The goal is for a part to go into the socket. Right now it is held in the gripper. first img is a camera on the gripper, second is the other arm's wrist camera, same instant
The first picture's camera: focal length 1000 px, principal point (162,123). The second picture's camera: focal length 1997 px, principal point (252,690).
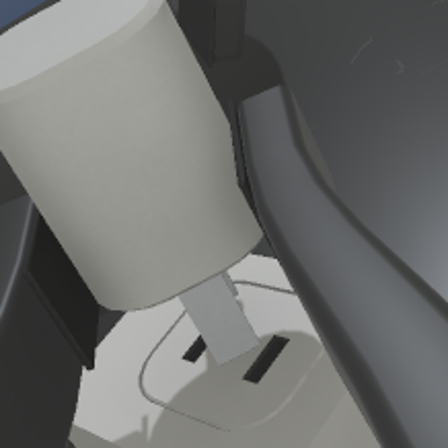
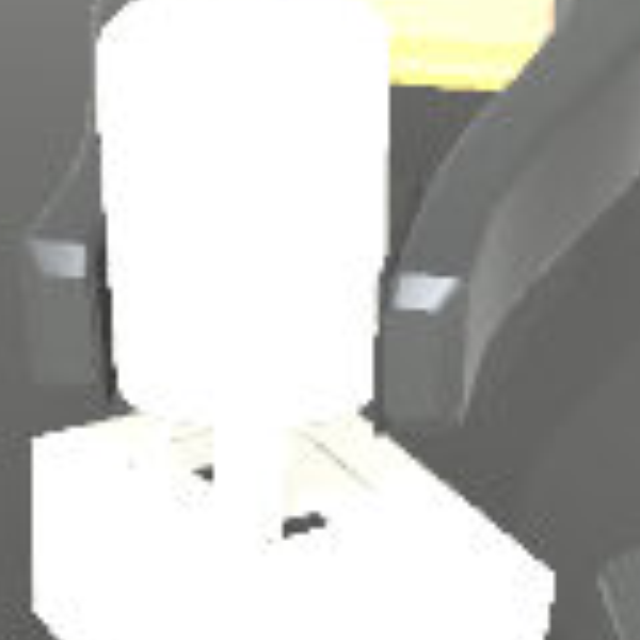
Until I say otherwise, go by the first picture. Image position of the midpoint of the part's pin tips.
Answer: (229,327)

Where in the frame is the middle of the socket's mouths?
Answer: (233,349)

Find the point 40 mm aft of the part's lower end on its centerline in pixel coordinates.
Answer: (96,96)

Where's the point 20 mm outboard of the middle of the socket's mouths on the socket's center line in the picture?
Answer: (161,246)

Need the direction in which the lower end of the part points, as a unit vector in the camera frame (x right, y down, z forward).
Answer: [0.44, 0.80, 0.41]

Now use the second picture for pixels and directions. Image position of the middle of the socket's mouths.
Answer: (262,496)

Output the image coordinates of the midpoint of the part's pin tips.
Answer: (253,503)

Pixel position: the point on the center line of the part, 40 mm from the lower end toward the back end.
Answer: (245,137)

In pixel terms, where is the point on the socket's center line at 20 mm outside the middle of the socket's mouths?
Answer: (273,327)

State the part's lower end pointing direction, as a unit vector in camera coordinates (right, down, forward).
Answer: [0.02, 0.78, 0.62]

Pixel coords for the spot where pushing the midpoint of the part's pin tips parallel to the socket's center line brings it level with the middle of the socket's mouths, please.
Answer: (253,513)

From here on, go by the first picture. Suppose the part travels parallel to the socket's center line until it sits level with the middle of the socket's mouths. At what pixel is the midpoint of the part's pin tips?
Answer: (233,332)

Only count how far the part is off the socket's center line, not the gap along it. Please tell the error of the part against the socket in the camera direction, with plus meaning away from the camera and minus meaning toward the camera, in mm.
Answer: +3 mm

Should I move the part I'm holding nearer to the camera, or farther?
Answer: I should move it nearer.

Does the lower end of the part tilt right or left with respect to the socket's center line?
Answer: left

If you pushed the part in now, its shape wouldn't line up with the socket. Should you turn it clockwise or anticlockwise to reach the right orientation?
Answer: Turn it anticlockwise.

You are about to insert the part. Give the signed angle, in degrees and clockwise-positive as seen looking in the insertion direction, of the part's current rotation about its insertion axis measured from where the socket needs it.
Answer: +34°

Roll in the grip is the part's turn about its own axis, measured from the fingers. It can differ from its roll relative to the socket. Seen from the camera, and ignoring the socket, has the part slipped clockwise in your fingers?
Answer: No

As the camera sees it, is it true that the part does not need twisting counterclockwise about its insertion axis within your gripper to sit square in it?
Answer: Yes
